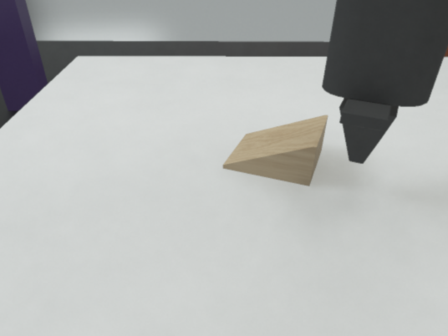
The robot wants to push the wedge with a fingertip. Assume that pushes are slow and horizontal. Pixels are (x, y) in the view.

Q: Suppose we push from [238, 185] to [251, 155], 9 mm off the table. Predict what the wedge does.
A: It slides, and turns clockwise by about 15° (seen from above).
